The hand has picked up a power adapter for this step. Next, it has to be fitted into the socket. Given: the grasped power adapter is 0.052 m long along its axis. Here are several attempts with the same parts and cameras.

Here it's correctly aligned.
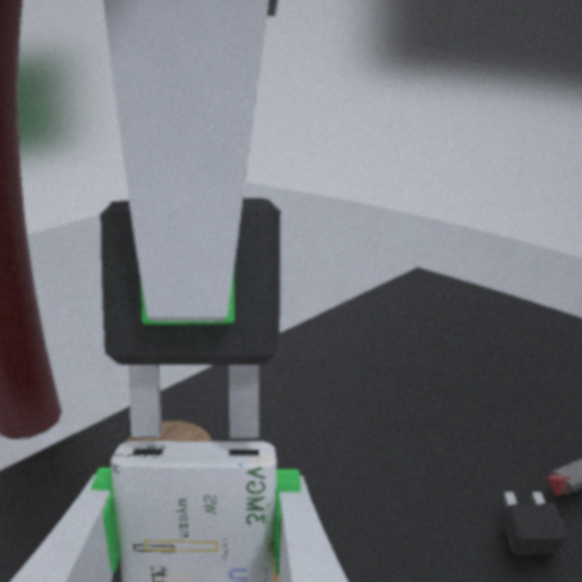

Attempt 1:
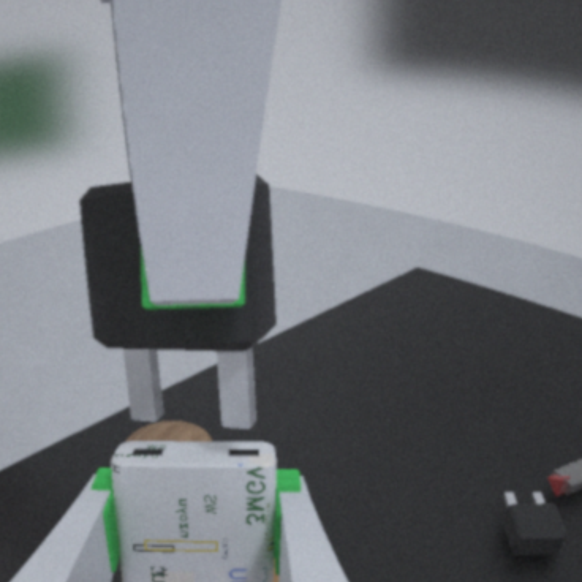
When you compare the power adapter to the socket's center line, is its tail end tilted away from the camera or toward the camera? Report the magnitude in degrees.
2.9 degrees toward

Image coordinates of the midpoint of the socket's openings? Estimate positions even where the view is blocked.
[195, 452]

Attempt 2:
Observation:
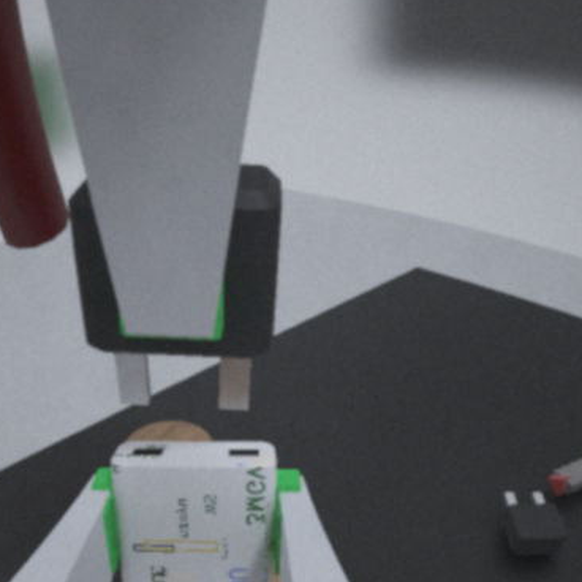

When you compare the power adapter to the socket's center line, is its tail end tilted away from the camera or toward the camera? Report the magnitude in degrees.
24.0 degrees toward

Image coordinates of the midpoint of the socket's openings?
[195, 452]

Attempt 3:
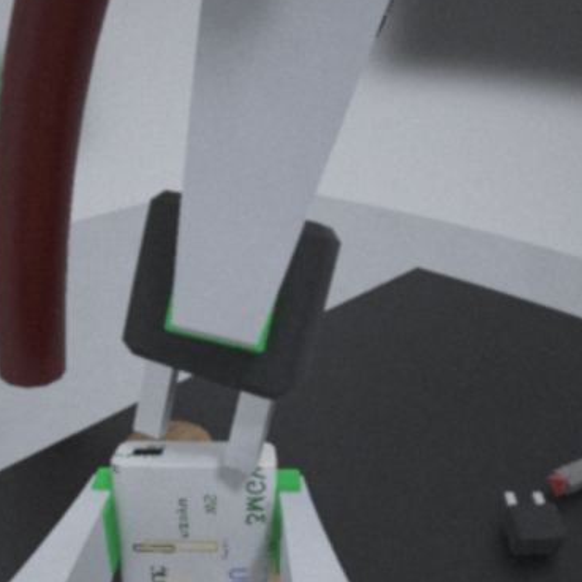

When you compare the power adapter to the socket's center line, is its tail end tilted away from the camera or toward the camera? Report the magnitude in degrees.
2.2 degrees toward

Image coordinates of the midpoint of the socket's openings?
[195, 452]
